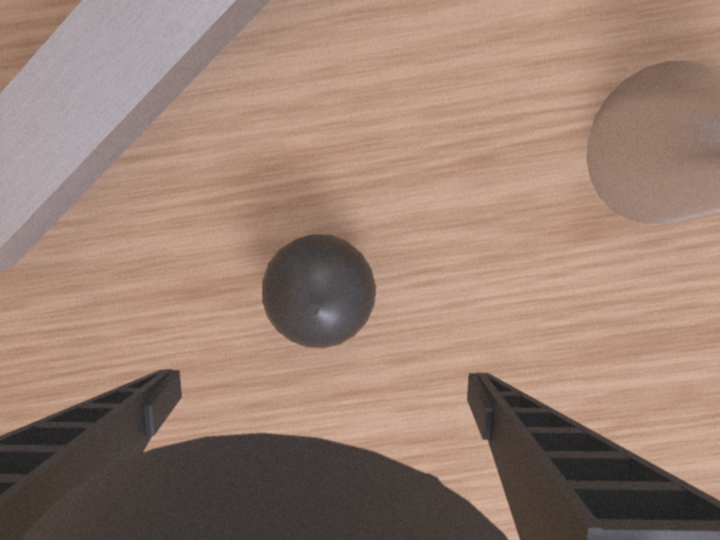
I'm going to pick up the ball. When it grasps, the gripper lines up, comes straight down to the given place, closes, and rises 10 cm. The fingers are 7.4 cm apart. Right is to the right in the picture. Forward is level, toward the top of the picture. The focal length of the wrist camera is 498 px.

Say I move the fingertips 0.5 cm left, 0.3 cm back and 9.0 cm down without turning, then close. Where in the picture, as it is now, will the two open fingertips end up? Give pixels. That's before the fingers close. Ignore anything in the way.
(243, 293) and (413, 294)

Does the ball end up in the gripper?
Yes.

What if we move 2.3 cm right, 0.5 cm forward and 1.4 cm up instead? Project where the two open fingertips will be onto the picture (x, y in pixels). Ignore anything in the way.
(258, 390) and (580, 393)

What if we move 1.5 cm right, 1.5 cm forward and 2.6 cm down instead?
(257, 297) and (503, 299)

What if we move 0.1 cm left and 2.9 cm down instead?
(211, 339) and (445, 342)

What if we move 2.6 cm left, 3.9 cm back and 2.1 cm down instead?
(135, 461) and (366, 464)
